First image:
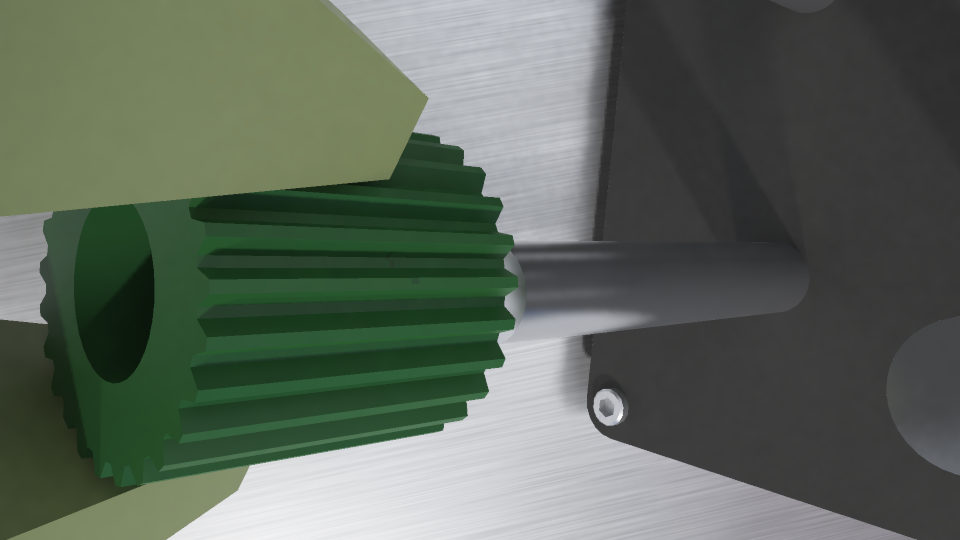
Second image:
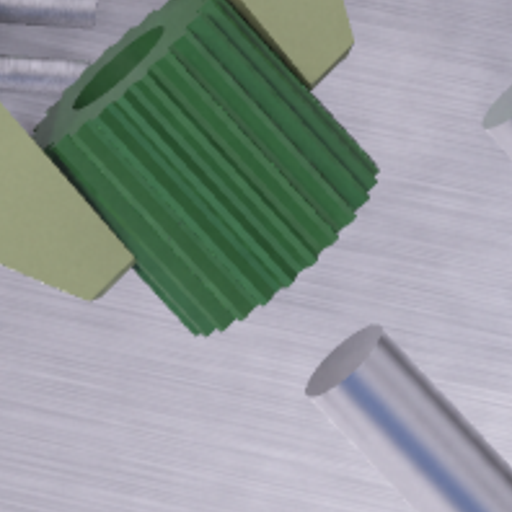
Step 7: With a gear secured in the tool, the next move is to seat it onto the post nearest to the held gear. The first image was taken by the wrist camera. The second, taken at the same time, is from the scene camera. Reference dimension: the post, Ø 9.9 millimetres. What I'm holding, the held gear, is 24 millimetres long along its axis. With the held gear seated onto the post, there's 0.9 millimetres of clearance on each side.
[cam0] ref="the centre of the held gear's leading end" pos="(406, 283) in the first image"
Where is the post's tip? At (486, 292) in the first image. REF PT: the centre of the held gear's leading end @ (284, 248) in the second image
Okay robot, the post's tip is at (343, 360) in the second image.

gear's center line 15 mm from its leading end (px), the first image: (241, 286)
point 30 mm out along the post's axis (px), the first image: (186, 308)
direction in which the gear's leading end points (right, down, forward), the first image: [0.70, 0.00, 0.71]
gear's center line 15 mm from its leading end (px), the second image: (180, 135)
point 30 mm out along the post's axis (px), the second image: (137, 139)
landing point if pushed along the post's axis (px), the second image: (369, 341)
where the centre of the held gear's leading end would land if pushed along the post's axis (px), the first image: (511, 279)
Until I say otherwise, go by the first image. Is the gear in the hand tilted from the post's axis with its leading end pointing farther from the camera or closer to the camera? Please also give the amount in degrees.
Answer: 0 degrees
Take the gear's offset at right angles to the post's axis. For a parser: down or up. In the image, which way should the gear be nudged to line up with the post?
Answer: down
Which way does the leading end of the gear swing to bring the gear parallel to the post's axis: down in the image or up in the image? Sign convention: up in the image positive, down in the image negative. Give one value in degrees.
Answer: 1
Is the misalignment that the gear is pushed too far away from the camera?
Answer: No
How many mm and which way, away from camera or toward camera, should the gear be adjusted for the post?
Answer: 3 mm away from the camera.
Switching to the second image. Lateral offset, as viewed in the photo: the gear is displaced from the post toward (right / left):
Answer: Right
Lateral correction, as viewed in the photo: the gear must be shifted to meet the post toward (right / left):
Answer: Left
